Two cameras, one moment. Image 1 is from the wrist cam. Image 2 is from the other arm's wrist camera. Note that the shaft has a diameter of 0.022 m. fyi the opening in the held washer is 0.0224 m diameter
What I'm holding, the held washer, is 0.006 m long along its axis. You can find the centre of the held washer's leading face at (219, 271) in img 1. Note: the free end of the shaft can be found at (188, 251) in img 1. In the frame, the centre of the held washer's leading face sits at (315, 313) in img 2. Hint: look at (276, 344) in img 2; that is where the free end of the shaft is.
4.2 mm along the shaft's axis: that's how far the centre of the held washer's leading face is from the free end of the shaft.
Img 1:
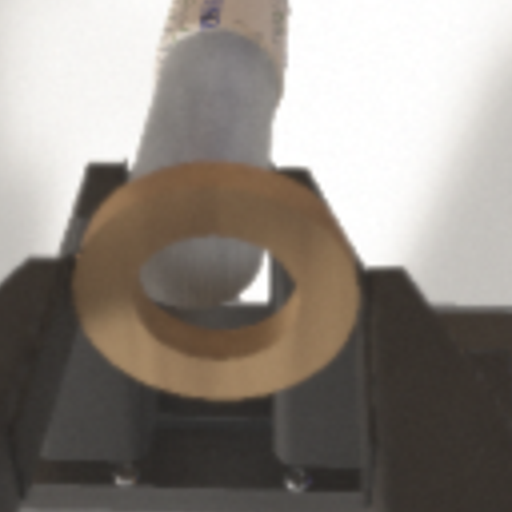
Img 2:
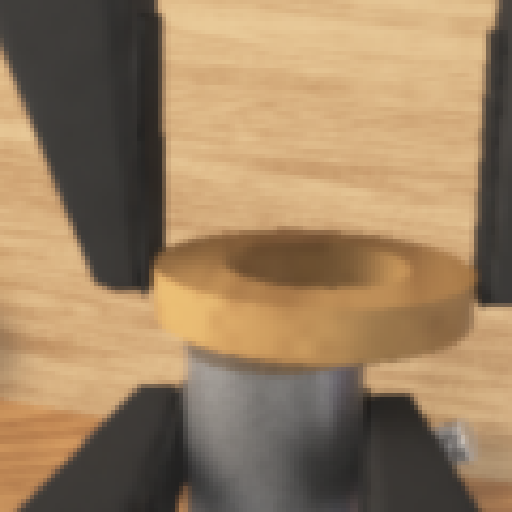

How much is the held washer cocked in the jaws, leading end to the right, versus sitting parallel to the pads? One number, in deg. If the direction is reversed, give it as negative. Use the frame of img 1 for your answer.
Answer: -1

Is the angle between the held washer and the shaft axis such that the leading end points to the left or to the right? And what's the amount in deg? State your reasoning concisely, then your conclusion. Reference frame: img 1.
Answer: Leading end at (219, 271)
10 mm back along its center line: (213, 321)
If it were straight, that would be at (212, 320)
The difference has a component of 1.2 px to the right
At about 7.64 px/mm, that's 1.2 / 7.64 = 0.2 mm
Its rear end leans asin(0.2 / 10) = 1° that way, so its leading end points to the left
Answer: 1° left

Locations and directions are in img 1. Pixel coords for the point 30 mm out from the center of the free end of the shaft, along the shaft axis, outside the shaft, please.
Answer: (160, 411)

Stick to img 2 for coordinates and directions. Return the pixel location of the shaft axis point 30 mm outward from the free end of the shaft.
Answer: (280, 96)

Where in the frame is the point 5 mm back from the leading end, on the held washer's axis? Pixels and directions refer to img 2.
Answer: (317, 273)

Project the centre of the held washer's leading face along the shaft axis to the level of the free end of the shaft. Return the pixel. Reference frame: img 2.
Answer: (314, 346)

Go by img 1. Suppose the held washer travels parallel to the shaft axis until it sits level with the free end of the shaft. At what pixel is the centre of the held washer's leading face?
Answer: (221, 252)
